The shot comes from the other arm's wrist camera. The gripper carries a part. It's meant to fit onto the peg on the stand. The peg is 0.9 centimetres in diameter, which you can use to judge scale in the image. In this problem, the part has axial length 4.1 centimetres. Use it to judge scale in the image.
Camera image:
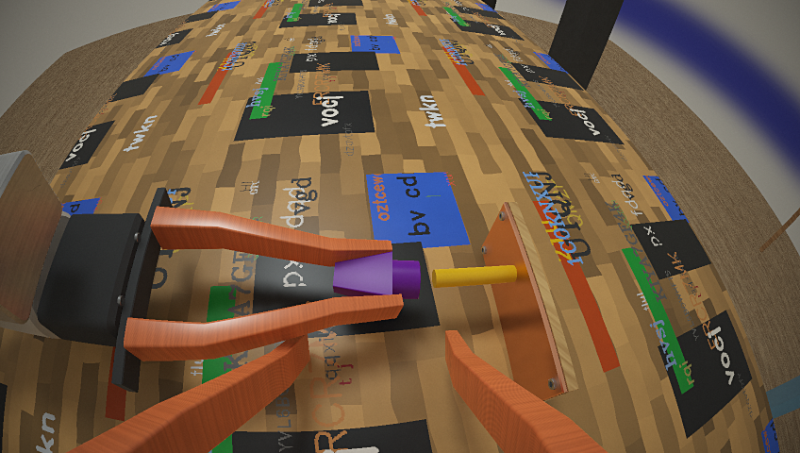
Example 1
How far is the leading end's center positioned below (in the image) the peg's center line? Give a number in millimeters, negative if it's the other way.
0
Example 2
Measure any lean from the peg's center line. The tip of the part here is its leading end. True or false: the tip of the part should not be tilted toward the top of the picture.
False
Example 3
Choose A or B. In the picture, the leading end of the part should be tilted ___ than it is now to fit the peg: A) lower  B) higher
B
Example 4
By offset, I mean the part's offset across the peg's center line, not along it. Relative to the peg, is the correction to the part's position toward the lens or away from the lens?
Toward the lens
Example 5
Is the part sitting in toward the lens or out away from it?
out
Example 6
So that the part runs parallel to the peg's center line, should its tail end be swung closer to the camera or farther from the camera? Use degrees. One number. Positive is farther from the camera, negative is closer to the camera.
-4
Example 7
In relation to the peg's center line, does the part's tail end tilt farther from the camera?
Yes
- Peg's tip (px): (434, 278)
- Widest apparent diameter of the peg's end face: 18 px
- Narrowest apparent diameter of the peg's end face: 4 px
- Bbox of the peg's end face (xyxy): [431, 269, 436, 287]
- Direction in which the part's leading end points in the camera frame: [1.00, 0.04, 0.07]
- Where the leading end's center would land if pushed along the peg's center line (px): (432, 279)
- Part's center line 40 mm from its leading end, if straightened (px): (335, 282)
